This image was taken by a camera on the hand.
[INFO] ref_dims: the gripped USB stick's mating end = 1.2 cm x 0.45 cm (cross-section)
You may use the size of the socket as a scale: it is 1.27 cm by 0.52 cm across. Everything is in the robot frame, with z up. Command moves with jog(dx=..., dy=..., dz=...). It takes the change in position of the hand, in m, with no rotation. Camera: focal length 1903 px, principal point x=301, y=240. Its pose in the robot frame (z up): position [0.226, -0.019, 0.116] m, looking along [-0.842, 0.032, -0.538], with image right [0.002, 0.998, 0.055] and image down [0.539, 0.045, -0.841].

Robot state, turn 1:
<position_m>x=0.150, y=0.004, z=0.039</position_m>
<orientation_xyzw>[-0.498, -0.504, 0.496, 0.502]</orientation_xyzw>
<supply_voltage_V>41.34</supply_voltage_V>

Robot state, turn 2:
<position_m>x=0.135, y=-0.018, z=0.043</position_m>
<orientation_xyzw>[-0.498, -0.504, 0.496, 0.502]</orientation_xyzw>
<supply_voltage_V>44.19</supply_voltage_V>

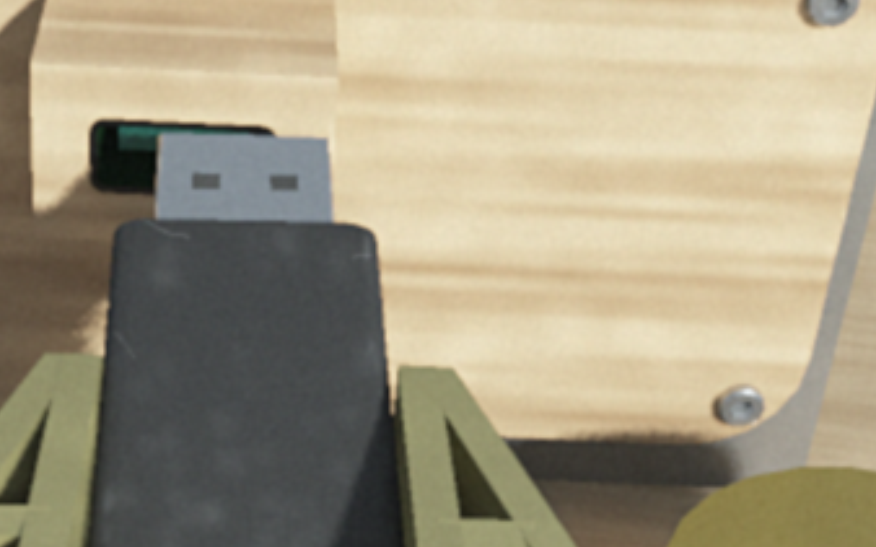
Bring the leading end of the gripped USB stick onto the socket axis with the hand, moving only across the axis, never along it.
jog(dx=0.000, dy=-0.005, dz=-0.004)

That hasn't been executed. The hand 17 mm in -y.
jog(dx=0.000, dy=-0.017, dz=0.000)

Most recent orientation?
[-0.498, -0.504, 0.496, 0.502]

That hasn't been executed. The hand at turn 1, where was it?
x=0.150, y=0.004, z=0.039
